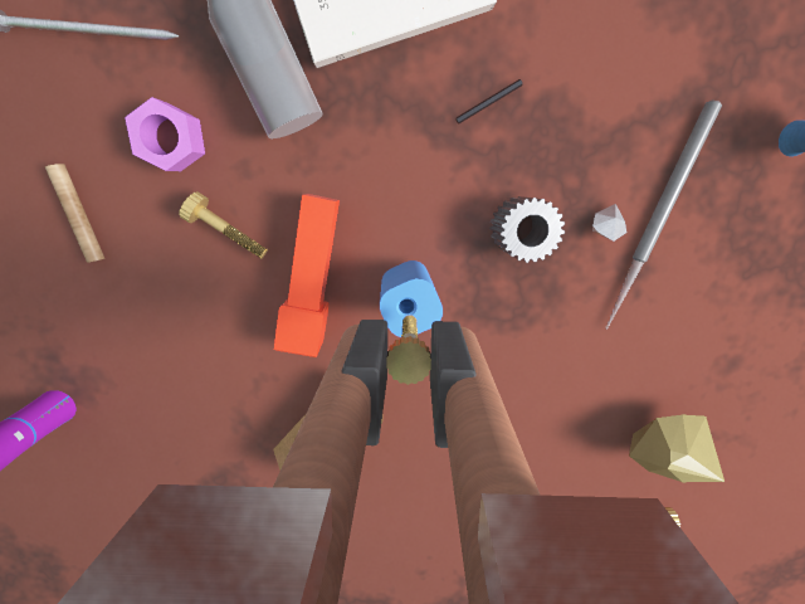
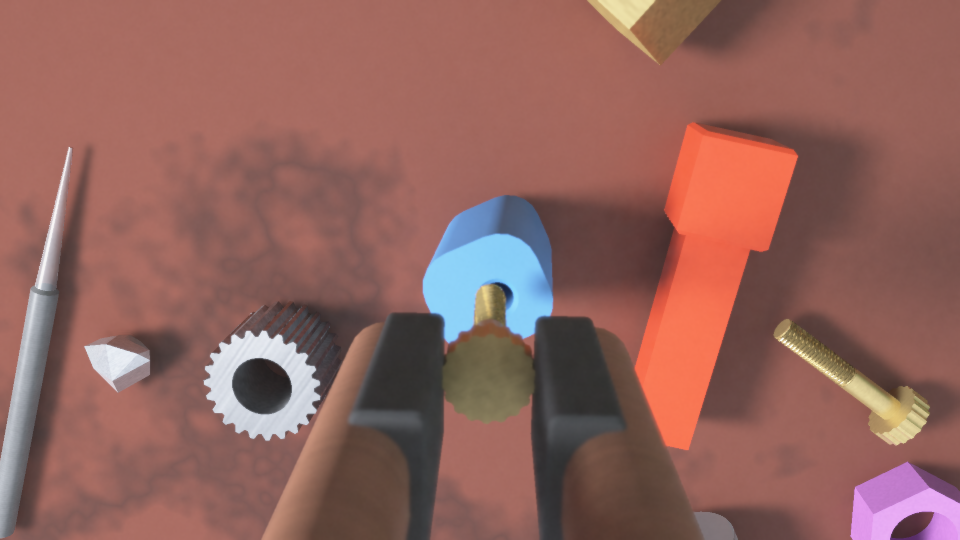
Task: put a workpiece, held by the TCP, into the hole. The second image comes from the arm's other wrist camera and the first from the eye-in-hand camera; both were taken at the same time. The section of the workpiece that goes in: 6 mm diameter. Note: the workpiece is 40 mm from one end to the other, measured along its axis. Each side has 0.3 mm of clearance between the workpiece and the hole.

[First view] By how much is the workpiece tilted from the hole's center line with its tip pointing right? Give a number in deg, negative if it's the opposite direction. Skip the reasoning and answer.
3

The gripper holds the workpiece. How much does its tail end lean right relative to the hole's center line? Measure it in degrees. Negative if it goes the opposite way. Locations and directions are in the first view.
-3

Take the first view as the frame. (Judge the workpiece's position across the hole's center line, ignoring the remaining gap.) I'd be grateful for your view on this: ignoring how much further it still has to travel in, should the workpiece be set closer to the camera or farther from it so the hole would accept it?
closer
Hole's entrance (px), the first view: [406, 307]
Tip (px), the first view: [409, 321]
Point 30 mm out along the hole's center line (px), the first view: [409, 331]
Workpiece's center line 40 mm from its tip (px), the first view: [408, 363]
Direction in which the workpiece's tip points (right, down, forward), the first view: [0.02, -0.28, 0.96]
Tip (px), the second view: [490, 297]
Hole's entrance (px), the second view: [497, 299]
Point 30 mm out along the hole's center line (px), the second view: [488, 351]
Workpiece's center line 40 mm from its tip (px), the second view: [488, 379]
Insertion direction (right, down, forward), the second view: [0.07, -0.28, 0.96]
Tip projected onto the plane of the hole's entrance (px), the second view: [493, 284]
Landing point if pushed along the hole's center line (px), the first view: [408, 314]

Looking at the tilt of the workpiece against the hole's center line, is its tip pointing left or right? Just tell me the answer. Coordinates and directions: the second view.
Left

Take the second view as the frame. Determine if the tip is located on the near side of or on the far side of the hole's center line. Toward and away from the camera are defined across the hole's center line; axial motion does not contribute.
Near side

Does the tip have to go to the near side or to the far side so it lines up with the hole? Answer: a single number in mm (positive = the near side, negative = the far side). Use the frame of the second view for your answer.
-3
